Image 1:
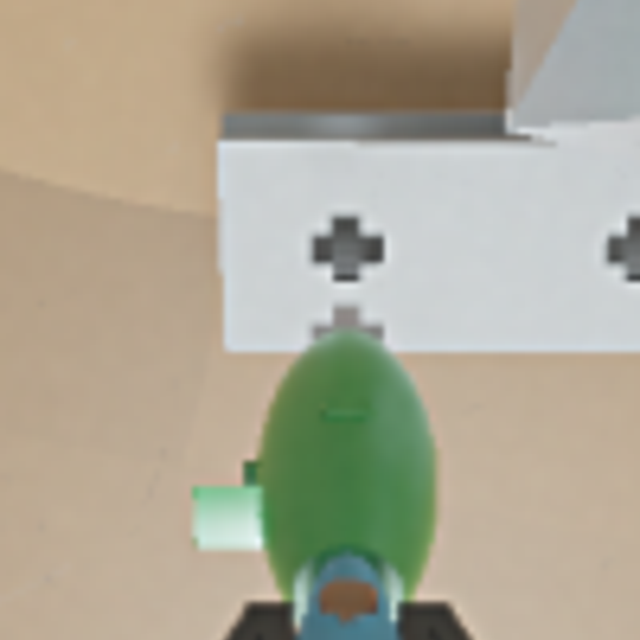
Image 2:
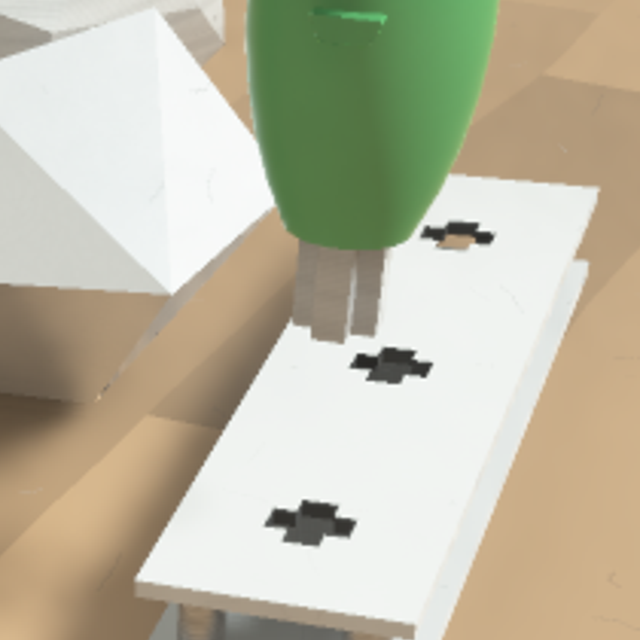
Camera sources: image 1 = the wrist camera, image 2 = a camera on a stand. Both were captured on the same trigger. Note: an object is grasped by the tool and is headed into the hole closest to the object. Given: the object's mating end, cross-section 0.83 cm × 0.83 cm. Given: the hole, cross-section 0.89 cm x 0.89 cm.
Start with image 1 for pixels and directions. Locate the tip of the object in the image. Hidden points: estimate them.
(347, 336)

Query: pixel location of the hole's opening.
(347, 249)

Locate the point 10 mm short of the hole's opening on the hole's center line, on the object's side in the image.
(347, 281)

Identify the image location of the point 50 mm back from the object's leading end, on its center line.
(347, 581)

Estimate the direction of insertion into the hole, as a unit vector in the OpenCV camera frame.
[-0.02, -0.53, 0.84]

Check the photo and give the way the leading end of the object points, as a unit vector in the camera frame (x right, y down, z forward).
[-0.02, -0.57, 0.82]

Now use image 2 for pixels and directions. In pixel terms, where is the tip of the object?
(337, 324)

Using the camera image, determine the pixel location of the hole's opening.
(310, 523)

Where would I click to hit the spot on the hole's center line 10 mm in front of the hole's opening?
(315, 436)

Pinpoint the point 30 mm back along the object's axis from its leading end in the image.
(369, 20)

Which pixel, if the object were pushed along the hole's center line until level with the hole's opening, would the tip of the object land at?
(325, 525)

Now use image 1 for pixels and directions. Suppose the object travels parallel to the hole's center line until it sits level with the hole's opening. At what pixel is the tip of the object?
(346, 260)

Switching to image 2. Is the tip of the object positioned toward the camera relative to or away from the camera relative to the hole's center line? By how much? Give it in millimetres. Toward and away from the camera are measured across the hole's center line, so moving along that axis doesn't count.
0 mm

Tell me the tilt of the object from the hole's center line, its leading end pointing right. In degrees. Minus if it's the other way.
-2.3

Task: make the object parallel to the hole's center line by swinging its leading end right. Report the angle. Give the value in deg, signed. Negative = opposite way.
2.3

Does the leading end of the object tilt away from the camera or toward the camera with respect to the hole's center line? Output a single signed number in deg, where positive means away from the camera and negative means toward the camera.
0.5
